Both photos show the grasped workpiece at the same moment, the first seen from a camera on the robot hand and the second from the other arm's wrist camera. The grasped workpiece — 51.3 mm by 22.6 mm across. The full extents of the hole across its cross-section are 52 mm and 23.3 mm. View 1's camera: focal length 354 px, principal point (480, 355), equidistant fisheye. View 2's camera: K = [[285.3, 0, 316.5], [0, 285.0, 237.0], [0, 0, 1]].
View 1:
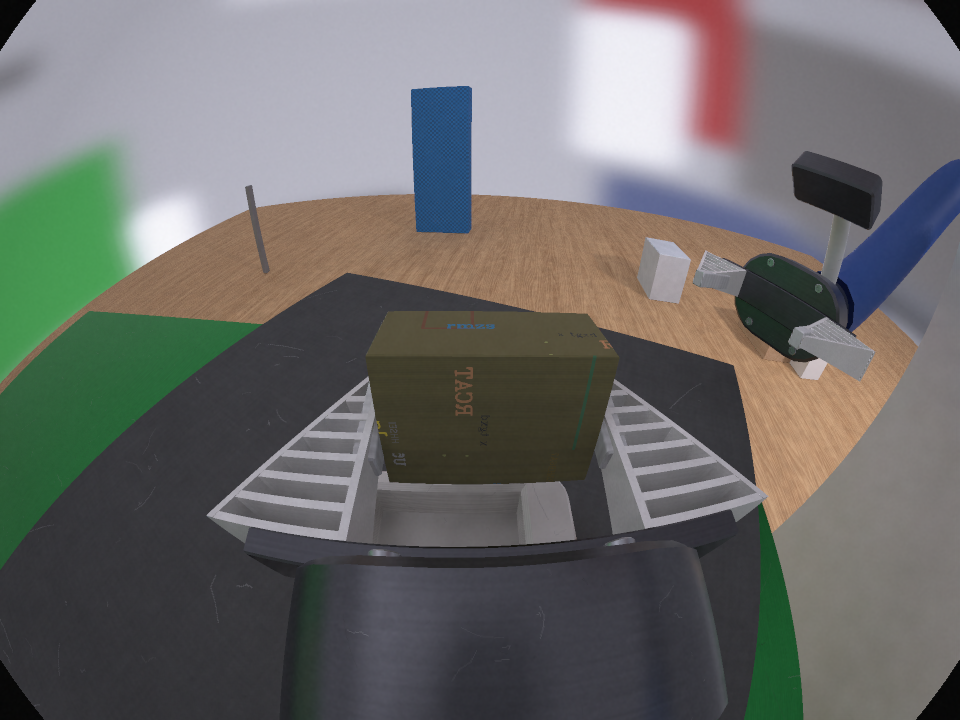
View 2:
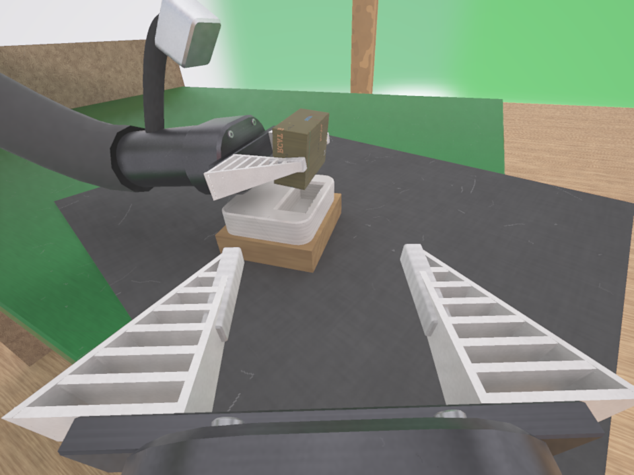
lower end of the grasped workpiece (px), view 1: (486, 454)
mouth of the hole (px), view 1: (444, 518)
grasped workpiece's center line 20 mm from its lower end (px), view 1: (489, 396)
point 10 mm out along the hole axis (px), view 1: (442, 503)
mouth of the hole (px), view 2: (301, 194)
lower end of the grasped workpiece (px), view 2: (301, 172)
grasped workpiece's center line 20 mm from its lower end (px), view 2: (302, 145)
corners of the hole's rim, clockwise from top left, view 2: (299, 180), (323, 183), (304, 211), (276, 208)
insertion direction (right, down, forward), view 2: [0.04, 0.81, 0.58]
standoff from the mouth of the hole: 26.6 mm
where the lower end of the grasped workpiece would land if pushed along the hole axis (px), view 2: (303, 203)
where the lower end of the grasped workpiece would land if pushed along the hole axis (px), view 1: (484, 501)
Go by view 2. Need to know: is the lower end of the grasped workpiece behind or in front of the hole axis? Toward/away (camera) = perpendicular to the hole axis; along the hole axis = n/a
in front
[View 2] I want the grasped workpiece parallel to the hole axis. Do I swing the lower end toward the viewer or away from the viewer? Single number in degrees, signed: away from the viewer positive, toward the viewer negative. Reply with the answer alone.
-3
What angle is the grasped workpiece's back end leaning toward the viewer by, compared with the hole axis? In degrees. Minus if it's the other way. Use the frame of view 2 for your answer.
3
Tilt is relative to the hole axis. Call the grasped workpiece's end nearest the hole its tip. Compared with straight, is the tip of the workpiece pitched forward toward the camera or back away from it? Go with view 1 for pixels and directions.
The tip is pitched forward toward the camera.
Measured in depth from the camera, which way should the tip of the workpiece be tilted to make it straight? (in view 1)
Away from the camera
